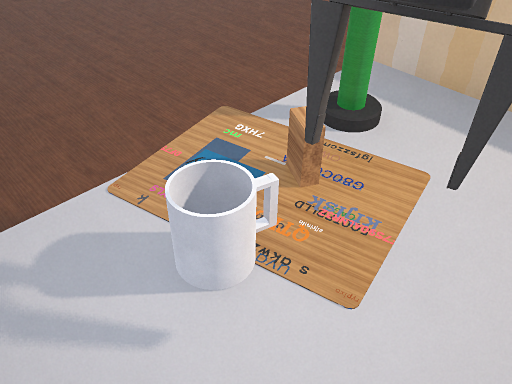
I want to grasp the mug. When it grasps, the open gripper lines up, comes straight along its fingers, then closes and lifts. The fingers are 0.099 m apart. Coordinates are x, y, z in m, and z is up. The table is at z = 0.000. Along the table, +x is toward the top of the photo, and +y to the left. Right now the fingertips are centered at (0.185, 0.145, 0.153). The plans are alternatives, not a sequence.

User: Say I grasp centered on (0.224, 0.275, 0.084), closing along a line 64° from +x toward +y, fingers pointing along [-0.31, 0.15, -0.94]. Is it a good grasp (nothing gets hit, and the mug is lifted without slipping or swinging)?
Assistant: Yes.

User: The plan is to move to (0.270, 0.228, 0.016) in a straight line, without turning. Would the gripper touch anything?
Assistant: Yes.

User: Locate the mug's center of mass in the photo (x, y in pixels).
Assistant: (219, 227)
